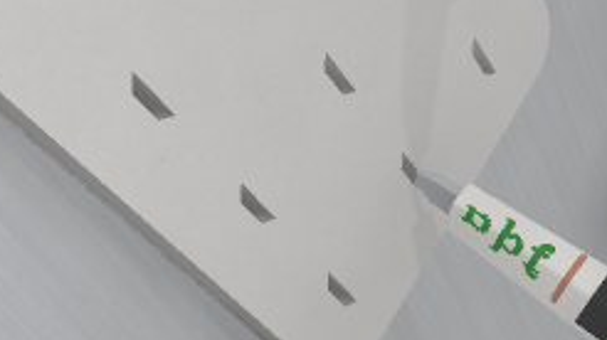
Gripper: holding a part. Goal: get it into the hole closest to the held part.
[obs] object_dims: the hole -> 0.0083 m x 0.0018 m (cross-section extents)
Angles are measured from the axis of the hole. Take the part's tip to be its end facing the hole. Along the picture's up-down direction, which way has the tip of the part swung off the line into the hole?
Upward
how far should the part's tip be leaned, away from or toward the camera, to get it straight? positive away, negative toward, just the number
+26°
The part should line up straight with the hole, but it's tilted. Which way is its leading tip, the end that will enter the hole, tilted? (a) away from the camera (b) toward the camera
b
